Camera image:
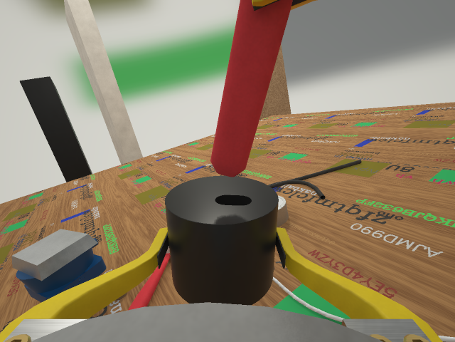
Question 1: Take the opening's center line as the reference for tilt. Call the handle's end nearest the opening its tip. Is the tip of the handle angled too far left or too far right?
Too far left
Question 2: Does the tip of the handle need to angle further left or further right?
Further right
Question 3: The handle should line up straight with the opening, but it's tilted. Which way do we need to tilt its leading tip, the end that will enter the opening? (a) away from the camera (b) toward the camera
b
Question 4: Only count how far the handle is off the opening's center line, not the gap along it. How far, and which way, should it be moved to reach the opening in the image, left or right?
2.8 mm right
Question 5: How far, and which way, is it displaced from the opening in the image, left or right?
2.8 mm left
